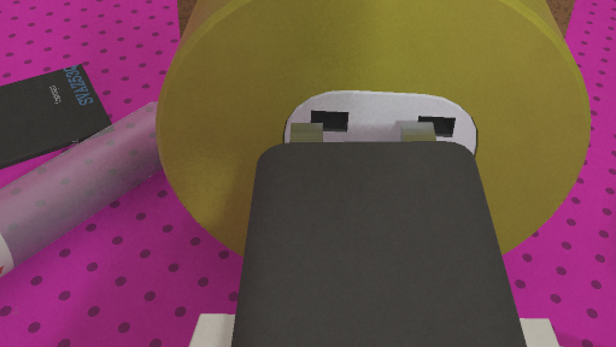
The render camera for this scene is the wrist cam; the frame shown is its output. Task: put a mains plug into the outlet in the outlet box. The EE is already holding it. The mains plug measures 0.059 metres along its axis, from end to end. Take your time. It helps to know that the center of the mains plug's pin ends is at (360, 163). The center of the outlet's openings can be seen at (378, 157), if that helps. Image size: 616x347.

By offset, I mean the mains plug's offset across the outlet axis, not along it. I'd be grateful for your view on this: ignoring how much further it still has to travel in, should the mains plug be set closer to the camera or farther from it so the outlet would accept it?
farther
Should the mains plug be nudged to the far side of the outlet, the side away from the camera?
Yes
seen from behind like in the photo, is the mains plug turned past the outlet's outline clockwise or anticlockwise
anticlockwise
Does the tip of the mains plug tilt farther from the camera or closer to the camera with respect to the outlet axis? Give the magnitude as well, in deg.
Farther, 1°
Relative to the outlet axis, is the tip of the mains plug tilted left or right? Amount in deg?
Left, 2°
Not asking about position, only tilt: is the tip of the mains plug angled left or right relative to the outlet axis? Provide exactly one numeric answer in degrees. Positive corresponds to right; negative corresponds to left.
-2
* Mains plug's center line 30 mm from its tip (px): (367, 290)
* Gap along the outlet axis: 2.9 mm
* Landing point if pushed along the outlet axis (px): (360, 153)
